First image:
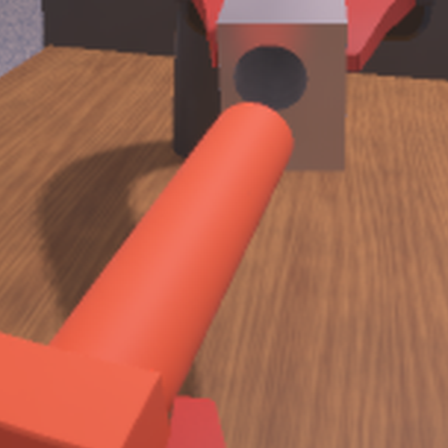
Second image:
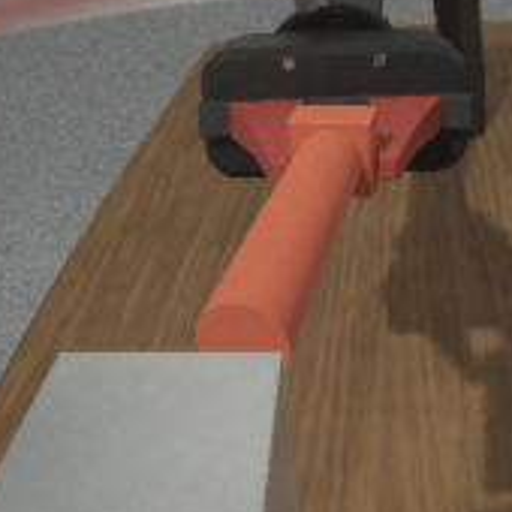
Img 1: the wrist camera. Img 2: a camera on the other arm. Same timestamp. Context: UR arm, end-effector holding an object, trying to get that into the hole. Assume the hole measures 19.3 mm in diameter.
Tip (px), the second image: [242, 344]
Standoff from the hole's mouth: 28 mm
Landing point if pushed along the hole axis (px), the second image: [221, 445]
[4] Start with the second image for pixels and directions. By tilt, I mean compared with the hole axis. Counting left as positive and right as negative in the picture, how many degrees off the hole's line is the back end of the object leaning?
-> -8°
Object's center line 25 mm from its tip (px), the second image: [276, 271]
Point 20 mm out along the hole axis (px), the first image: [265, 115]
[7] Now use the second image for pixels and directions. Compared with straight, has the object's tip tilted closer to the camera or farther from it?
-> Farther from the camera.
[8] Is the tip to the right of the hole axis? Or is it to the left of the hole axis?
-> Right
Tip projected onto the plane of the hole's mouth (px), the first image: [261, 85]
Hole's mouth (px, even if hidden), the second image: [204, 435]
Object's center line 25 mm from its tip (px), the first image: [219, 195]
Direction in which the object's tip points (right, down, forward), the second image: [-0.12, 0.50, -0.86]
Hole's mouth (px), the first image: [270, 78]
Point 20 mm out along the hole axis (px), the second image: [222, 361]
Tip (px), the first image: [252, 140]
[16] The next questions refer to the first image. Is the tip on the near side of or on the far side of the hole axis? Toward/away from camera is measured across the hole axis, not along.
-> Far side
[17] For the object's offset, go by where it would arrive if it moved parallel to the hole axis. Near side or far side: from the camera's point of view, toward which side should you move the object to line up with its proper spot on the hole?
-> Near side
